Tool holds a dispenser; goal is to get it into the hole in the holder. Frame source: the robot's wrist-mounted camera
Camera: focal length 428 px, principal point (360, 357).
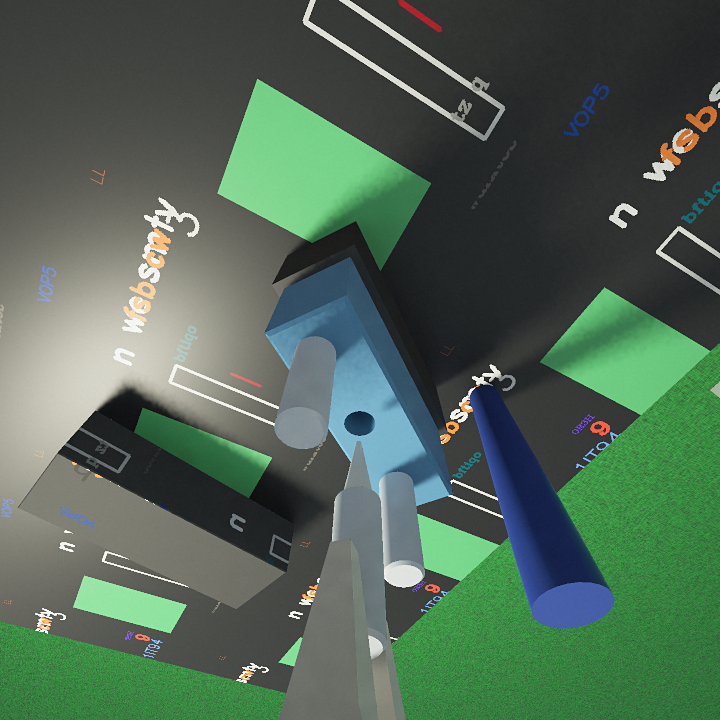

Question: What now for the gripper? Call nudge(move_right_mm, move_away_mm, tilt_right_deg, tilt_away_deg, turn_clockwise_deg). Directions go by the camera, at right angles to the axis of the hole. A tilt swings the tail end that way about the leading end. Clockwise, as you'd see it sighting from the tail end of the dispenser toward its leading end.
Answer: nudge(0.3, -0.1, 0, 0, 0)

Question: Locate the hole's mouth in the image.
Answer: (359, 423)

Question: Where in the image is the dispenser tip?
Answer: (358, 443)

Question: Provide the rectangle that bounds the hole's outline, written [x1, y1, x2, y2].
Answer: [344, 411, 375, 435]

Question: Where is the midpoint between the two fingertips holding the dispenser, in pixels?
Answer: (357, 567)

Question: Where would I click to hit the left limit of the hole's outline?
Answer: (344, 423)

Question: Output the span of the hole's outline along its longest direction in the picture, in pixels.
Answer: 31 px

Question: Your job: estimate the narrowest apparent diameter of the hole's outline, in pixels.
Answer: 24 px

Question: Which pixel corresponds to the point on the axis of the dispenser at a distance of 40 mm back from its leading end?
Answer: (357, 542)

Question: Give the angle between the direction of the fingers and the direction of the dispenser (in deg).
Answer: 0°

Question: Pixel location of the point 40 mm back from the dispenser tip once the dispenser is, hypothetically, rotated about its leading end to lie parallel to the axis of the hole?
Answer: (357, 542)

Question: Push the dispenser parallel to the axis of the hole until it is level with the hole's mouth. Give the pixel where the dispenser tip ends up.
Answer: (359, 423)

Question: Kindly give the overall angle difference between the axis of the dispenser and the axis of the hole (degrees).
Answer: 0°
